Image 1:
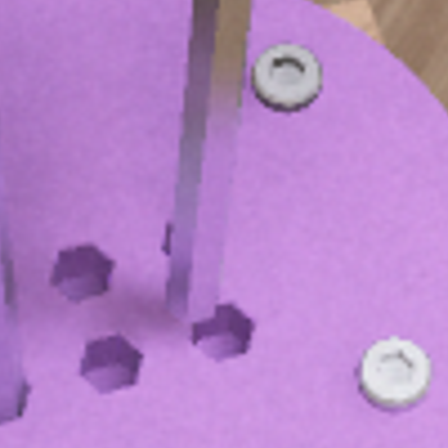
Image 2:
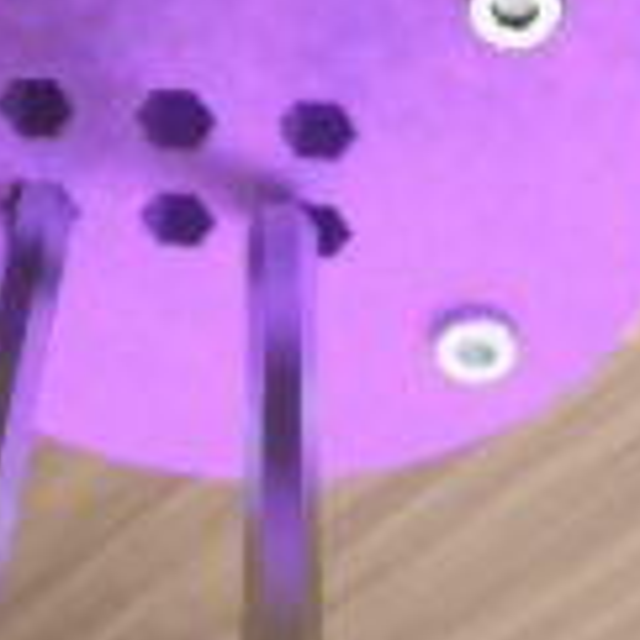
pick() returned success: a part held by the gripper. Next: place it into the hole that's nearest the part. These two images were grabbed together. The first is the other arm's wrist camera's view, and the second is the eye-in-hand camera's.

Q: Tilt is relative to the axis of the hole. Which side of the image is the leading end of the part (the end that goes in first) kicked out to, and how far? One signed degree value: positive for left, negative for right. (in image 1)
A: 3°
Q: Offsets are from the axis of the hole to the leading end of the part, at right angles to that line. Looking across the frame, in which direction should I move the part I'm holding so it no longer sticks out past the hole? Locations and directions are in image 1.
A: To the right.
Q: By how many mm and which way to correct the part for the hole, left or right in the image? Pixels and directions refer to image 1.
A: 2 mm right
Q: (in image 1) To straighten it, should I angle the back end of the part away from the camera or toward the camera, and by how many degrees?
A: Toward the camera, 7 degrees
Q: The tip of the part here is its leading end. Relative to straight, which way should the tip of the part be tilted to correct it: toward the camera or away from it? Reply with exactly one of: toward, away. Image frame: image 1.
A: away
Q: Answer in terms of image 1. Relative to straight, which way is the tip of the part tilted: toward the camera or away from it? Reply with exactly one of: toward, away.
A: toward
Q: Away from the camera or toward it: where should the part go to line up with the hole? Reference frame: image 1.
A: Toward it
